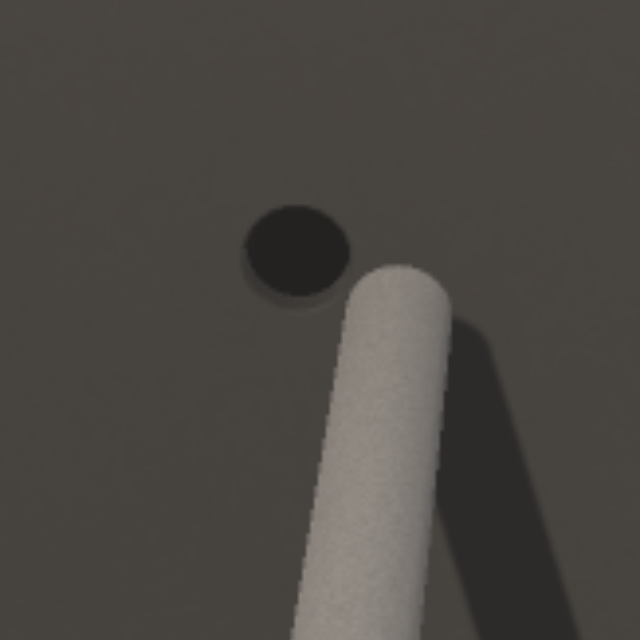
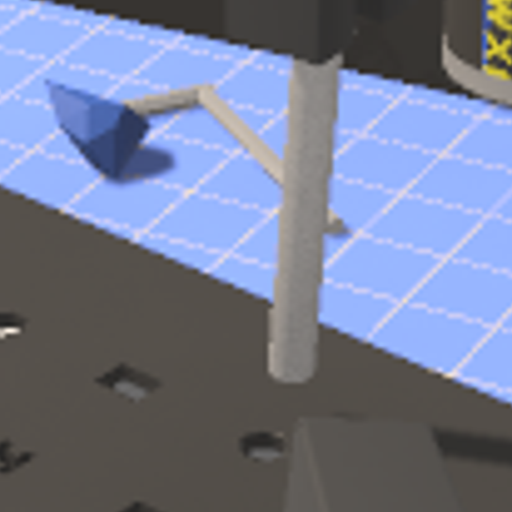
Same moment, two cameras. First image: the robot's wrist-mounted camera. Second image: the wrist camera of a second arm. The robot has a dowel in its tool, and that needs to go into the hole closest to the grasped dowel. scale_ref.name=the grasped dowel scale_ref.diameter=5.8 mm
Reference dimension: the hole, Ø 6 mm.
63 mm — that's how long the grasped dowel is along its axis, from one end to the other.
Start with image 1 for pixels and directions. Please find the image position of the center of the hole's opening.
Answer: (297, 259)

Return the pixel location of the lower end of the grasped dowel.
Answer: (399, 312)

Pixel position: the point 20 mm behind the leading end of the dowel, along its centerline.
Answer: (377, 481)

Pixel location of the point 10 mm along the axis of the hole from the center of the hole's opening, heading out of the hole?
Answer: (292, 317)

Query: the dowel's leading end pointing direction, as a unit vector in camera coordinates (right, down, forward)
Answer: [0.01, -0.55, 0.84]

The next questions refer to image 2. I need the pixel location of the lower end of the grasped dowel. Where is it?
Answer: (290, 370)

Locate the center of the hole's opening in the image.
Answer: (263, 445)

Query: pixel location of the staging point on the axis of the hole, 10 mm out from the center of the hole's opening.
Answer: (263, 377)

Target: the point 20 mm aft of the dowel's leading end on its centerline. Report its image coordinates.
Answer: (301, 239)

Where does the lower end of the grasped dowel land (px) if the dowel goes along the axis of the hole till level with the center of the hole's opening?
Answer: (290, 424)

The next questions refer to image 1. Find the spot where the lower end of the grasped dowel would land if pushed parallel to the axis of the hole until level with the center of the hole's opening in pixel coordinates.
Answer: (399, 266)

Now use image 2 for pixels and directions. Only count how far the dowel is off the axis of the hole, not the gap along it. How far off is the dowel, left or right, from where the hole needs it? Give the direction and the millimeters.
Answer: 3.3 mm right

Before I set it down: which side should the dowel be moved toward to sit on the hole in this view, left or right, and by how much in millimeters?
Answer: Left, 3.3 millimeters

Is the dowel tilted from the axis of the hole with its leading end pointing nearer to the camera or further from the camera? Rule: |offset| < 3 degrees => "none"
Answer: further

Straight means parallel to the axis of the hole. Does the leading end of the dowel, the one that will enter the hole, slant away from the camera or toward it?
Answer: away

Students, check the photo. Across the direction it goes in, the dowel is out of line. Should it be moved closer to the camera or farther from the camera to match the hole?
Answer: Closer

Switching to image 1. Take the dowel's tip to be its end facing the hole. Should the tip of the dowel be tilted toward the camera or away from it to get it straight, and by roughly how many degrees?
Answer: Away from the camera, 6°

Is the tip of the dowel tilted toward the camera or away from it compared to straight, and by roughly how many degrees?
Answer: Toward the camera, 6°
